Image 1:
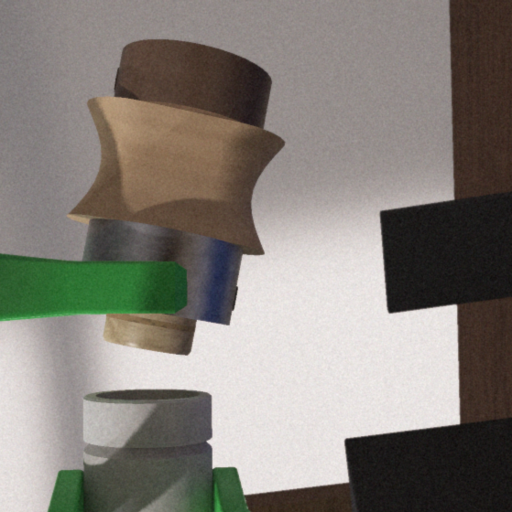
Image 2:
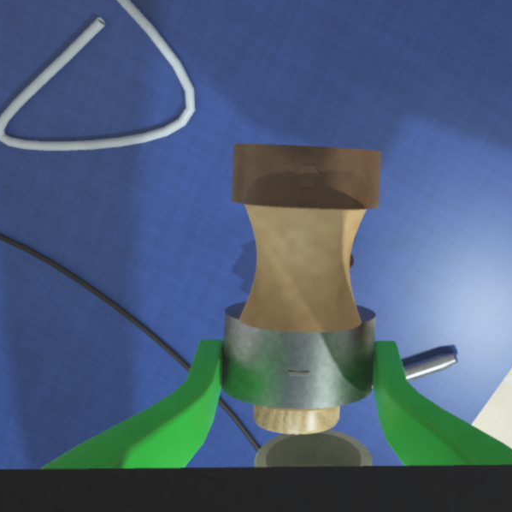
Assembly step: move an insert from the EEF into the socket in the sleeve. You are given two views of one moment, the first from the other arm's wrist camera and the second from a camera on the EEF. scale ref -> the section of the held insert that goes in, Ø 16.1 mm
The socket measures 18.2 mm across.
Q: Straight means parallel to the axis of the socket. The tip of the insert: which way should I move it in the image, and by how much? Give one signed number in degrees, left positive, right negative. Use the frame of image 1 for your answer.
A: -11°
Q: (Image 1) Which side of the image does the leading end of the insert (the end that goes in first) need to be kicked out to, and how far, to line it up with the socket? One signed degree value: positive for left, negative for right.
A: -11°
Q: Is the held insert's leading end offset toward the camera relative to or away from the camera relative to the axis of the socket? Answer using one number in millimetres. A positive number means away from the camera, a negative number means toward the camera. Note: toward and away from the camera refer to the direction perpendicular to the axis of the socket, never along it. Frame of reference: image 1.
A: 3.5
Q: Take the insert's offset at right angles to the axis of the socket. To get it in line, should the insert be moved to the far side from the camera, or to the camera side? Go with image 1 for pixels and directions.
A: To the camera side, 3.5 mm.
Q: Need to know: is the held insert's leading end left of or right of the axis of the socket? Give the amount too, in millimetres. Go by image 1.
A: left, 0.2 mm
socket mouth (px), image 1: (148, 394)
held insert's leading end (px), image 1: (146, 347)
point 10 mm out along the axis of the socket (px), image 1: (147, 337)
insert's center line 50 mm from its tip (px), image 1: (196, 74)
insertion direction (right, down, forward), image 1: [0.00, 1.00, 0.02]
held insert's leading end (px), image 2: (296, 419)
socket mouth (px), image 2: (313, 458)
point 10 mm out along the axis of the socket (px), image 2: (315, 410)
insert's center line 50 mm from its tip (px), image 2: (308, 152)
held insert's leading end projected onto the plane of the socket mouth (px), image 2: (295, 458)
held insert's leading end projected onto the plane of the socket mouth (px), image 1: (146, 392)
